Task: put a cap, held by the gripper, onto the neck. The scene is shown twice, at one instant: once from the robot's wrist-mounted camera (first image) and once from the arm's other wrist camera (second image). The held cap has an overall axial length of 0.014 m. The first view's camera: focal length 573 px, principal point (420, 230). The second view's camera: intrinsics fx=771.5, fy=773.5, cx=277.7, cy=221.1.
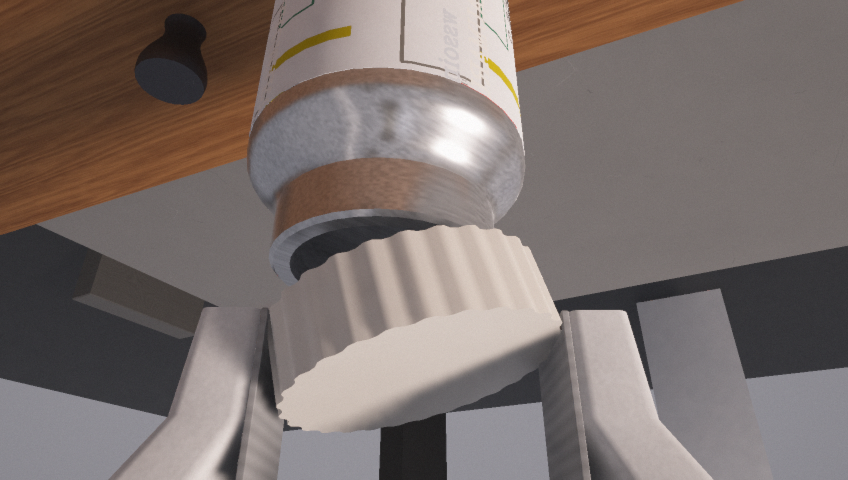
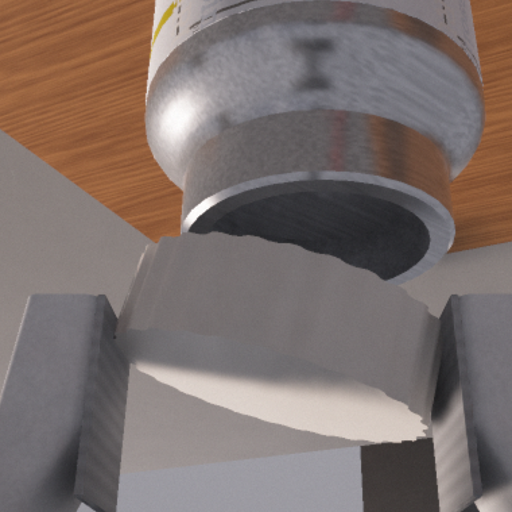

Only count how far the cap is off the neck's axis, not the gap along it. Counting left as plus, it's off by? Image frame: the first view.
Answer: -4.1 mm
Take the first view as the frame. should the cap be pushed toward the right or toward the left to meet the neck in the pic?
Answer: toward the left
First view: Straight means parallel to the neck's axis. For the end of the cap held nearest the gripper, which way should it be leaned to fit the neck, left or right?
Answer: left
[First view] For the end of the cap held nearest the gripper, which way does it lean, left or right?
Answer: right
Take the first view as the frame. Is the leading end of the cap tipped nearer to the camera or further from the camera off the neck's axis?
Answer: further
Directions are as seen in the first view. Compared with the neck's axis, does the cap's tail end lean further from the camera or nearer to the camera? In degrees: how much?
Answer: nearer, 4.2°
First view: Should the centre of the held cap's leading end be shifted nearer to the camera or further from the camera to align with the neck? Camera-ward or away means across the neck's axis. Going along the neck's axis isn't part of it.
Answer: further
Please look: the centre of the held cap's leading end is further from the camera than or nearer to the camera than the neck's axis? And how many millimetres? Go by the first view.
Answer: nearer, 3.6 mm
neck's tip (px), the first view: (383, 272)
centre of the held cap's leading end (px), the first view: (404, 305)
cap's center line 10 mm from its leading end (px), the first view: (419, 357)
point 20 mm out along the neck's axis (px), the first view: (379, 377)
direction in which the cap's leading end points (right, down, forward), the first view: [-0.26, -0.81, 0.53]
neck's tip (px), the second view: (317, 248)
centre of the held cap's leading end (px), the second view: (289, 305)
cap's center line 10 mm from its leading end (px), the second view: (272, 366)
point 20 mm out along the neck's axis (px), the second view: (320, 373)
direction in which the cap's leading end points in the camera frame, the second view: [0.27, -0.87, 0.41]
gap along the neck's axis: 8.1 mm
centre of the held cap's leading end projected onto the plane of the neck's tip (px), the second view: (289, 257)
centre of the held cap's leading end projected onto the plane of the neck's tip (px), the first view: (405, 264)
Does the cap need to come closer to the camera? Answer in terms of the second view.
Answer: Yes.
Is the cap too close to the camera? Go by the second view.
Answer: No.
